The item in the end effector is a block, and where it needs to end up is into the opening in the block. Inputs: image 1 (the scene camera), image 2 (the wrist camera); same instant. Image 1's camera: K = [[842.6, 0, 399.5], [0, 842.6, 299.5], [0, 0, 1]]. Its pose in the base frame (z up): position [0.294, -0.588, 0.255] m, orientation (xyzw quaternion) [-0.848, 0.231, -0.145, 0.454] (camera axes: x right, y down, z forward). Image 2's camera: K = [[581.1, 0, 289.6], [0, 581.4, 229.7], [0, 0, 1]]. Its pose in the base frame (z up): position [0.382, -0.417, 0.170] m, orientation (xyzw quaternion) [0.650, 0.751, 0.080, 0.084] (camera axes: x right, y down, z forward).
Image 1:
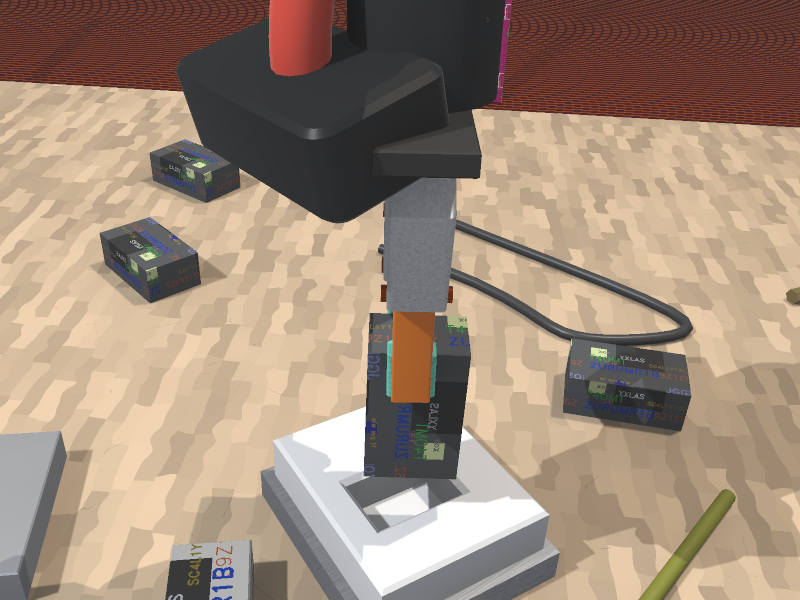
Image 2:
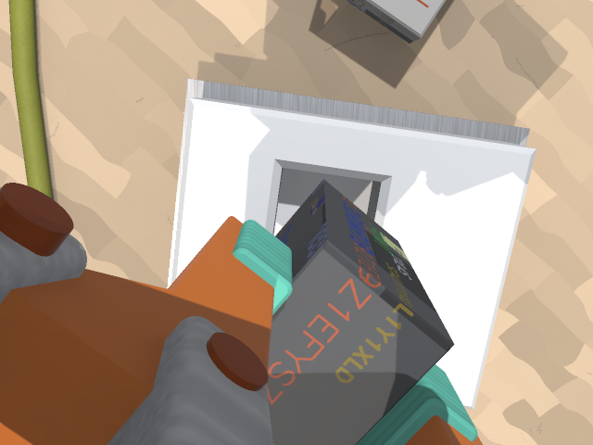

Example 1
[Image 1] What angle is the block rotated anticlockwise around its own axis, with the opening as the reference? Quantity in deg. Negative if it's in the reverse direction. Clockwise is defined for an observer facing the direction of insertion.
-31
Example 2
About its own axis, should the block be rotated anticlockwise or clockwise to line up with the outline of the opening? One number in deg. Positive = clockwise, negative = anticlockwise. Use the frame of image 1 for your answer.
-31
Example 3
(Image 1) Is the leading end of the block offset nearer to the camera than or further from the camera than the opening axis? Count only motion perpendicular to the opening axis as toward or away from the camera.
Nearer
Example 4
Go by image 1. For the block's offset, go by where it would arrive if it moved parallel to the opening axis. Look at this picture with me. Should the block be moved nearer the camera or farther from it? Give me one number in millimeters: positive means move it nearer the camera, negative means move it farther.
-1.7 mm
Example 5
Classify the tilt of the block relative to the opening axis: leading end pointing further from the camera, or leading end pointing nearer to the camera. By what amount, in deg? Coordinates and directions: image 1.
Further, 1°
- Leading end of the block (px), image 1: (409, 456)
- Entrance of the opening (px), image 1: (404, 486)
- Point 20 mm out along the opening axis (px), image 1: (406, 445)
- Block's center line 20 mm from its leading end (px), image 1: (412, 413)
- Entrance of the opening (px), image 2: (320, 246)
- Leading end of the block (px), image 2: (313, 264)
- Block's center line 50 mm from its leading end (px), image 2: (309, 369)
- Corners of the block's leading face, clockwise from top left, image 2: (323, 178), (397, 240), (303, 344), (231, 287)
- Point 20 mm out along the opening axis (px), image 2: (323, 270)
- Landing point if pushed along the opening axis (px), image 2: (312, 245)
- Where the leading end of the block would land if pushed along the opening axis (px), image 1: (407, 490)
